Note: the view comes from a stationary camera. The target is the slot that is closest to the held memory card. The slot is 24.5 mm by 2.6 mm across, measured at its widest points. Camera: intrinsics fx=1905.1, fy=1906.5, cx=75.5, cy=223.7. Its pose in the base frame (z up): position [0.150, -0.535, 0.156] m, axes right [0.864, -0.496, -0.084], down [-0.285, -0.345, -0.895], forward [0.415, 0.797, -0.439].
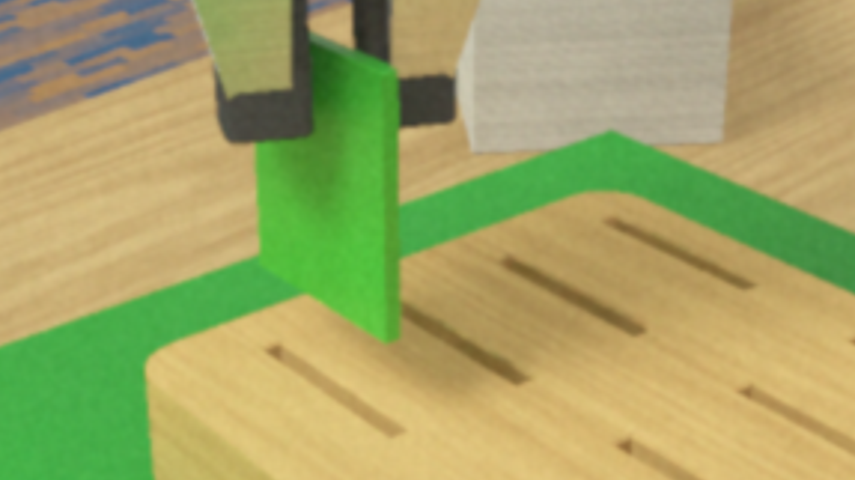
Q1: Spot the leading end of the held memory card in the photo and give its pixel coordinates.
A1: [327, 301]
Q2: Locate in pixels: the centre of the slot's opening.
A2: [333, 386]
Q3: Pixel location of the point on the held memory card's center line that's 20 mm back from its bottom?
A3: [322, 141]
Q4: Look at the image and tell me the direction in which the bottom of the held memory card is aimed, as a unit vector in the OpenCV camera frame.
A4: [0.08, 0.89, 0.44]
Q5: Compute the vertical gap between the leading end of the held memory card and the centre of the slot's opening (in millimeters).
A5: 9.8
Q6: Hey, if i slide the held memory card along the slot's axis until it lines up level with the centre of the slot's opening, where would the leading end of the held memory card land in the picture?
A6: [329, 374]
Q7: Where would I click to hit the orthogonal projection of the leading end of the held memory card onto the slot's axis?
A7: [331, 312]
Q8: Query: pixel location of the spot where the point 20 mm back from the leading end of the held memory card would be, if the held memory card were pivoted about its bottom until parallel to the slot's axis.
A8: [322, 141]
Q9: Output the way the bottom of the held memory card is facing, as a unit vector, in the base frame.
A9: [0.00, 0.00, -1.00]
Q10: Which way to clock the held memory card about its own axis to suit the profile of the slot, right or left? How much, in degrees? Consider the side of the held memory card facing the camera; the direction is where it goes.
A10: 0°
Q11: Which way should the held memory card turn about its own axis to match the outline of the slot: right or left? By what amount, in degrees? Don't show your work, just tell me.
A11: 0°
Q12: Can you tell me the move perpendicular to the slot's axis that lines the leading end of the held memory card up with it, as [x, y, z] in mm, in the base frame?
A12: [-1.3, -2.4, 0.0]
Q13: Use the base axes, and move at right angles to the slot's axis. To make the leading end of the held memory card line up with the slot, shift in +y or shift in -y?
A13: -y
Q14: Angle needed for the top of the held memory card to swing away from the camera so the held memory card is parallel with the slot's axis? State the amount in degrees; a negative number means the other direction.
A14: 0
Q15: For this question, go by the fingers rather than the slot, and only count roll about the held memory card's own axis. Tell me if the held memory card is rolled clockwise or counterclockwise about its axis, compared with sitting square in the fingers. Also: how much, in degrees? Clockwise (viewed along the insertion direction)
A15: 27° counterclockwise
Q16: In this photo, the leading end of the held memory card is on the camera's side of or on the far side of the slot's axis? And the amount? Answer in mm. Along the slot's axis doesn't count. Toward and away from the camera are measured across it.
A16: 2.7 mm to the far side
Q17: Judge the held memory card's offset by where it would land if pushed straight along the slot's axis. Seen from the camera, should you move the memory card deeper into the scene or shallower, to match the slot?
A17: Shallower
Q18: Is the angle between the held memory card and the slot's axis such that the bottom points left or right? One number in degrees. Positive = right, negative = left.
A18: 0
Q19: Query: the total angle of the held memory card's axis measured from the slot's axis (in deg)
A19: 0
